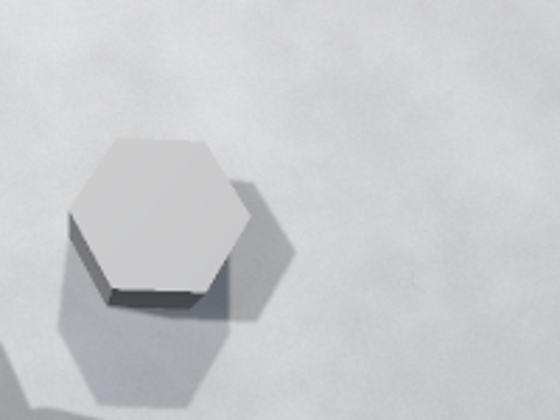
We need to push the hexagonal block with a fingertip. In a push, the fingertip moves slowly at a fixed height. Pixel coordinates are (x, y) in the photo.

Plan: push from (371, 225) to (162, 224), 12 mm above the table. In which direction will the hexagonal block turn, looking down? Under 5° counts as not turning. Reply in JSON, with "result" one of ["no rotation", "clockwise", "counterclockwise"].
{"result": "no rotation"}

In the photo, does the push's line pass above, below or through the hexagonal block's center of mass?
Through it

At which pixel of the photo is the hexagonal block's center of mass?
(154, 226)
